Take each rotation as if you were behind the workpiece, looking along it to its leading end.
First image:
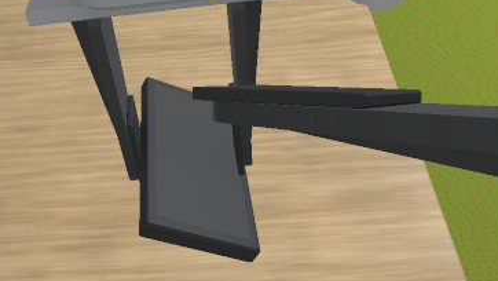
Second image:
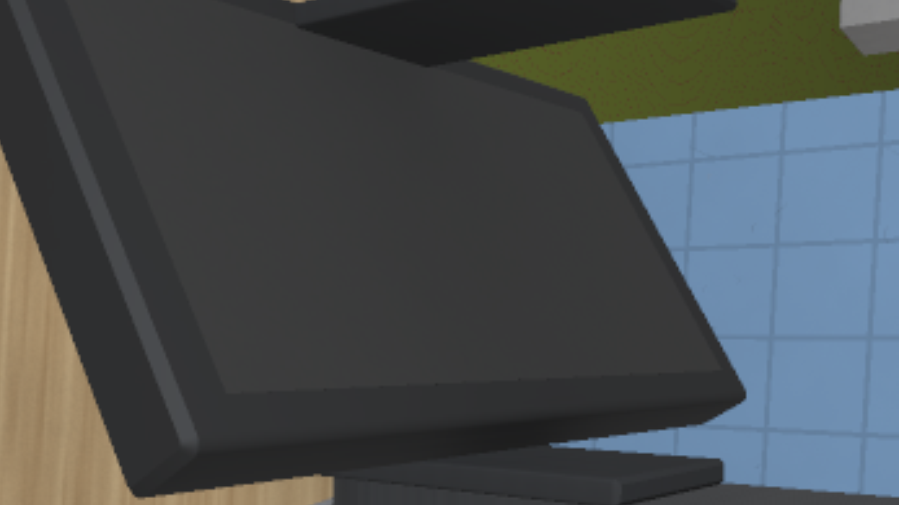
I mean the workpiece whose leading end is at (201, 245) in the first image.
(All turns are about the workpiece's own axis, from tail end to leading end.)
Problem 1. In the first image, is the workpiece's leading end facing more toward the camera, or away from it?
toward
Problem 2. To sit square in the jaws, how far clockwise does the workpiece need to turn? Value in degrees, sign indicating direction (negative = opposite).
31
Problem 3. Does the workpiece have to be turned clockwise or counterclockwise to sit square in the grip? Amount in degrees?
31 degrees clockwise
